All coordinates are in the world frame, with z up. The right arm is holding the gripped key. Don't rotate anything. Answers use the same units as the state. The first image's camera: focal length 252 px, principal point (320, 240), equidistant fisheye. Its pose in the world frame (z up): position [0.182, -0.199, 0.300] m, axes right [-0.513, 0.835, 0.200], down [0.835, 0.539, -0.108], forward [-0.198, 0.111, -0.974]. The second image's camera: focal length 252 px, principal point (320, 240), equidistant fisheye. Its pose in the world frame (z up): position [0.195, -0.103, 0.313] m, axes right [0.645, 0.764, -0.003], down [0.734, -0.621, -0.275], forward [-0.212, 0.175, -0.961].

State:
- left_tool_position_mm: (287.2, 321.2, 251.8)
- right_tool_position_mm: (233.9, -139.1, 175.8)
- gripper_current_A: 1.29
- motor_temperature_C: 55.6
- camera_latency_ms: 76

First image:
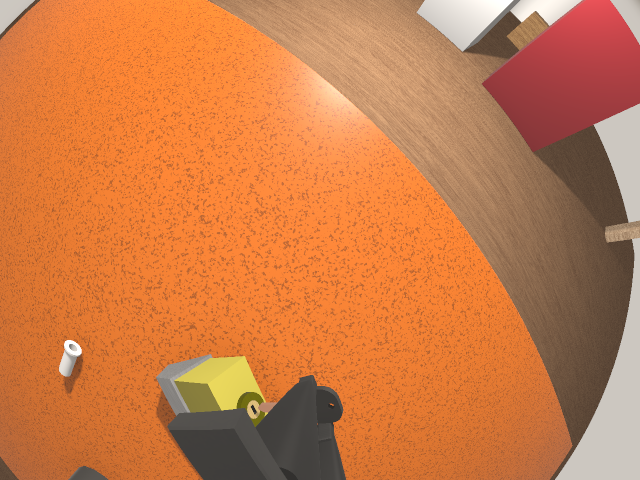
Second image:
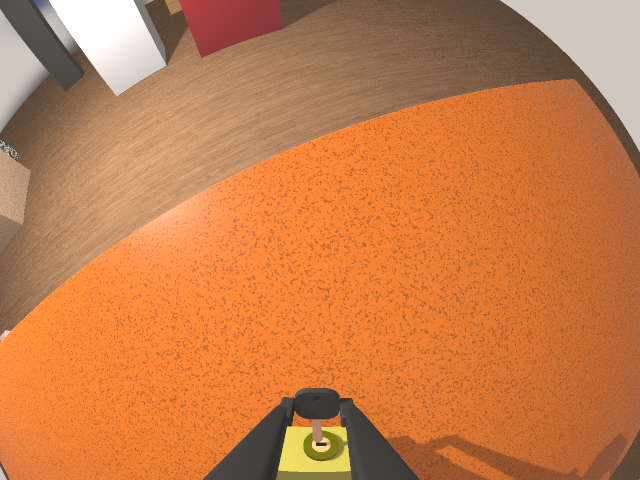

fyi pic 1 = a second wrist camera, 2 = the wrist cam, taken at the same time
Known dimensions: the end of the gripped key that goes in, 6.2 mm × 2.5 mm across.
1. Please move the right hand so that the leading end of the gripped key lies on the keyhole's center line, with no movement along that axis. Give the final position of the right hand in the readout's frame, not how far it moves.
(235.2, -137.5, 175.7)
